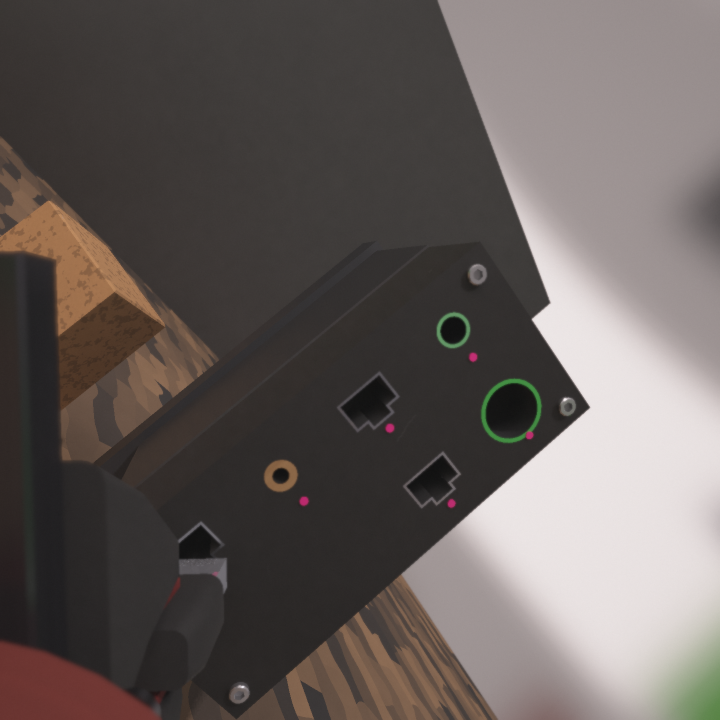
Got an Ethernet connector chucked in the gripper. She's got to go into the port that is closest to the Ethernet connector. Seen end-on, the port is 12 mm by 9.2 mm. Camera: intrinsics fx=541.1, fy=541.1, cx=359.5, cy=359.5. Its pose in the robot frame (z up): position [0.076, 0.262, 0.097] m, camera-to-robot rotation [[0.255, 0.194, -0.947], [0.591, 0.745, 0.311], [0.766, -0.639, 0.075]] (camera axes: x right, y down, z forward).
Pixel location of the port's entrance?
(190, 552)
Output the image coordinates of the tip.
(200, 573)
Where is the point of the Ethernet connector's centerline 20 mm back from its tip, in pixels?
(173, 616)
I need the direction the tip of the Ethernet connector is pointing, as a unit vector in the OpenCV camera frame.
[-0.04, -0.01, 1.00]
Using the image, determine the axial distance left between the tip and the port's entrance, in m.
0.0030
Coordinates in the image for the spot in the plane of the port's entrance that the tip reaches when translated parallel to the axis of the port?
(201, 566)
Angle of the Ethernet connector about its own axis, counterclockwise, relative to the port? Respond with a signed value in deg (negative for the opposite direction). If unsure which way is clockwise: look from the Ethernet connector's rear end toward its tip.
-39
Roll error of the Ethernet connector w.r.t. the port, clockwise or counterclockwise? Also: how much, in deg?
39° clockwise
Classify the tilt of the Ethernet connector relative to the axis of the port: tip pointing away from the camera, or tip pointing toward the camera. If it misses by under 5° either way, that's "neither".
away
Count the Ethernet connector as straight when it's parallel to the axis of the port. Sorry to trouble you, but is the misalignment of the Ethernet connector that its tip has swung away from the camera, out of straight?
Yes
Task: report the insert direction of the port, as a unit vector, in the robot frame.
[-1.00, 0.04, 0.00]
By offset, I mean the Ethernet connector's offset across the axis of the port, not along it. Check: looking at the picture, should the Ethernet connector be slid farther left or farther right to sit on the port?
Farther left
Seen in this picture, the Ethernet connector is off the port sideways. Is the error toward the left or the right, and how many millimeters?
Toward the right, 2.8 mm
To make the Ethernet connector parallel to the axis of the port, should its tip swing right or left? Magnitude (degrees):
12° left
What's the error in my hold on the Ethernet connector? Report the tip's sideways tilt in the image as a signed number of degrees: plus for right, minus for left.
12°
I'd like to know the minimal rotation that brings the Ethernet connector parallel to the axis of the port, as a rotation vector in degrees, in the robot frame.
[0, -3, 14]
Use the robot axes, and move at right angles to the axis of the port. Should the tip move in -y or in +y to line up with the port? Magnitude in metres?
0.0043 m -y
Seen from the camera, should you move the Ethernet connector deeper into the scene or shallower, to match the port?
Shallower
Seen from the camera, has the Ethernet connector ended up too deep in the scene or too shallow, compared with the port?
Too deep
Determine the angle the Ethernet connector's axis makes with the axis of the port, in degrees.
14
